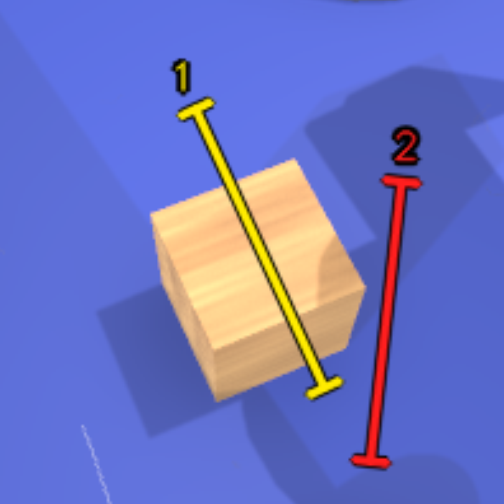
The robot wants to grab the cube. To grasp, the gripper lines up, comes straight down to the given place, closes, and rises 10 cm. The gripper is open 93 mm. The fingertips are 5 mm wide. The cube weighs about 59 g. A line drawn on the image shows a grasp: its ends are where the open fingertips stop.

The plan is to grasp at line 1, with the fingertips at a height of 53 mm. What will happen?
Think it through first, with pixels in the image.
Open fingertips: (195, 109) and (324, 387)
Way in: clear.
Between the pads: nothing. They close 7 mm short of it.
Answer: The fingers miss it, and close on air.
